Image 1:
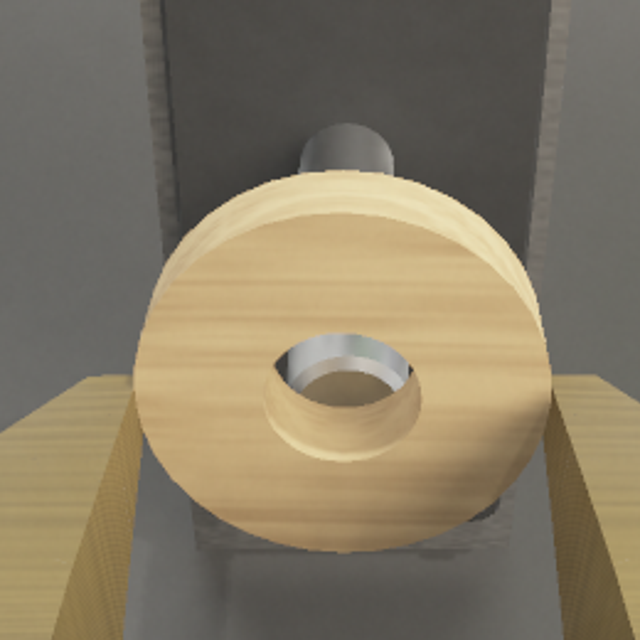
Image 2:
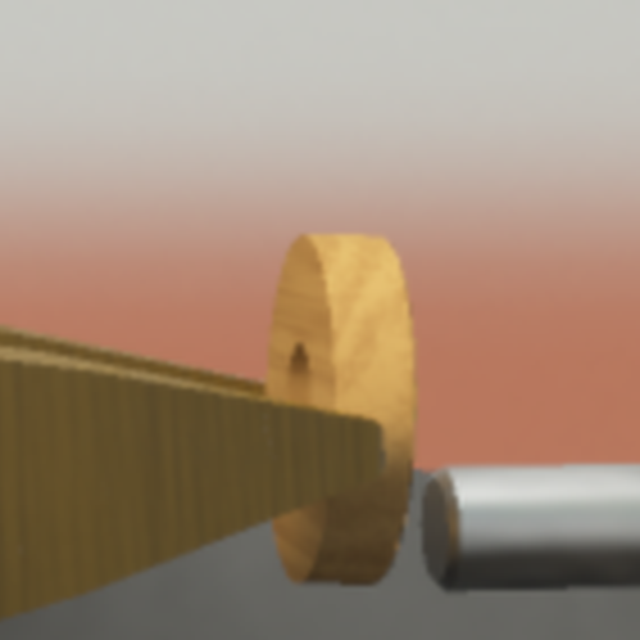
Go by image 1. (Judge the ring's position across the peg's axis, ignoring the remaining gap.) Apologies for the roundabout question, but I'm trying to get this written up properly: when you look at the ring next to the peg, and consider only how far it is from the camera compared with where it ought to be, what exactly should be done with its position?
Move it farther from the camera
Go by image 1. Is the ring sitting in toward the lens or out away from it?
in
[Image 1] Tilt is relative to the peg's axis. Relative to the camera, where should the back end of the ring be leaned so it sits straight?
Away from the camera
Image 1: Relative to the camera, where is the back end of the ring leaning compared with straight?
Toward the camera
